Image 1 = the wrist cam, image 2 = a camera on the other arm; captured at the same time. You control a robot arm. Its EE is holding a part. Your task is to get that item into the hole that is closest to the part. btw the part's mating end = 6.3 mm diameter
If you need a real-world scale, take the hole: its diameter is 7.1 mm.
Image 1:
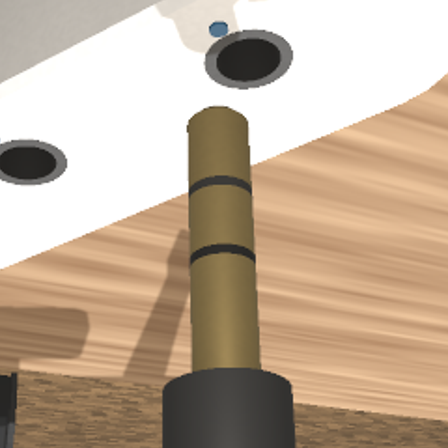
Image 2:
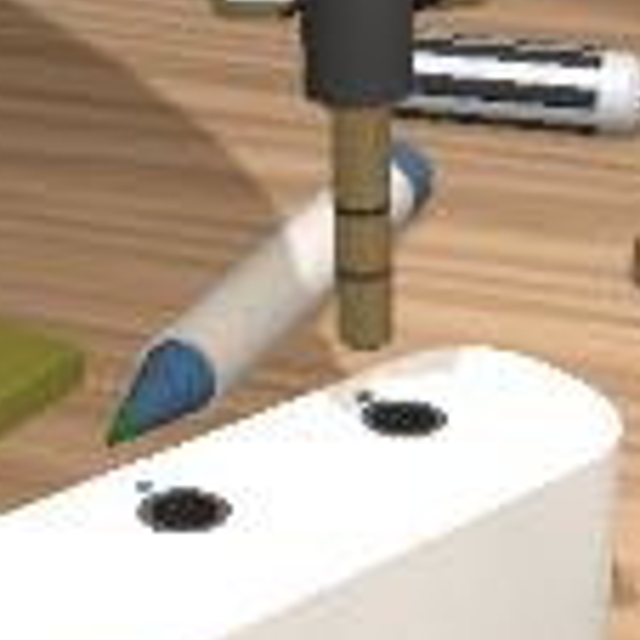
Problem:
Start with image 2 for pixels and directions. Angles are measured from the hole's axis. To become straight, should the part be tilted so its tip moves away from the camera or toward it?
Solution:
It should be tilted so its tip moves toward the camera.
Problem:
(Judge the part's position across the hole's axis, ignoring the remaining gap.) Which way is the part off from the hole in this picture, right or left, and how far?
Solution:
Left, 4.5 mm
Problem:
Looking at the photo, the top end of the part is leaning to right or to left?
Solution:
left
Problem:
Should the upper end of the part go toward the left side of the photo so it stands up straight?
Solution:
No
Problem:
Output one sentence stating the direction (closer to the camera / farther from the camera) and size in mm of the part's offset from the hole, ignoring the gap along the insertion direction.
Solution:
The part is 0.7 mm farther from the camera.
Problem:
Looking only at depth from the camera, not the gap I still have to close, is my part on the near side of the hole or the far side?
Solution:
It's on the far side.
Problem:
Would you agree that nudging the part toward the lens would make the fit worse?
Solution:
No
